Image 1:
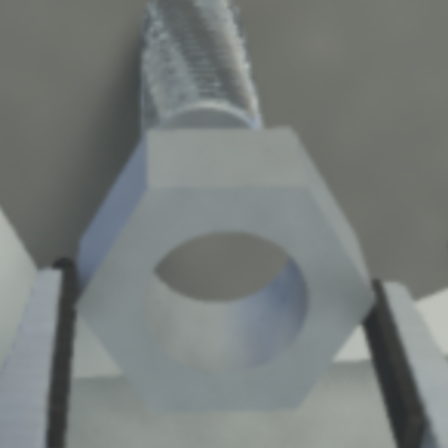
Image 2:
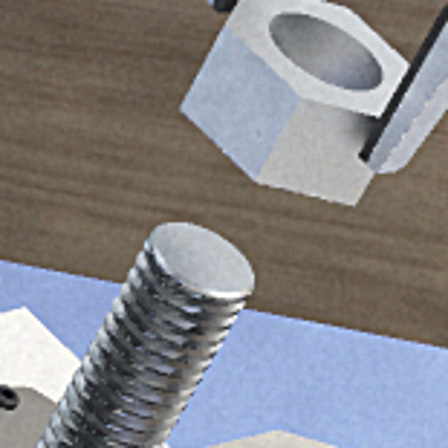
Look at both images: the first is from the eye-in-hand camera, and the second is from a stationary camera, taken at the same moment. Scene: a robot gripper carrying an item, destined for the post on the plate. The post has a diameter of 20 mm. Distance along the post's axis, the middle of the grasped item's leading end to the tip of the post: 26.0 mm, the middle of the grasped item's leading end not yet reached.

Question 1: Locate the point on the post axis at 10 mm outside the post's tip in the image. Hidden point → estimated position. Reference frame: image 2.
[229, 210]
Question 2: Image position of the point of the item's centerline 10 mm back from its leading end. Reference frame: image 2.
[306, 86]
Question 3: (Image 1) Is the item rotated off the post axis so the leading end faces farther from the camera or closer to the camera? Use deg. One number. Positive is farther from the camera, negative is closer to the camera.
0
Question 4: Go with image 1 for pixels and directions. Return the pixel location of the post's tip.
[205, 162]
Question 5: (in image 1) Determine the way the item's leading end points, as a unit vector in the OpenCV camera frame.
[-0.03, -0.45, 0.89]
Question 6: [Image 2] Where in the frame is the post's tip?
[203, 257]
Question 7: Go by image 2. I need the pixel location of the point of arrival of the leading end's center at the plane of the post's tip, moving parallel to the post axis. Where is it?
[210, 258]
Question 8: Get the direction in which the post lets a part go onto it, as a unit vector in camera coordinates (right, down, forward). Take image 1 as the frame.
[-0.03, -0.45, 0.89]
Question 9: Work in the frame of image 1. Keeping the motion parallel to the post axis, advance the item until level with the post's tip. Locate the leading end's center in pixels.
[209, 155]
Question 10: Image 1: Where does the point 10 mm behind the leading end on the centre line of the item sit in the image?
[222, 275]
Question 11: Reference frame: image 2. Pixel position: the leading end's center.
[279, 135]
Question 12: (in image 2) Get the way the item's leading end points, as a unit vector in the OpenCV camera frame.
[-0.41, 0.72, 0.56]
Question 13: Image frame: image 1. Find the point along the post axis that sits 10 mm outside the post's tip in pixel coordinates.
[208, 191]
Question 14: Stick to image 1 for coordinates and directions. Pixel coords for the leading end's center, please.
[218, 237]
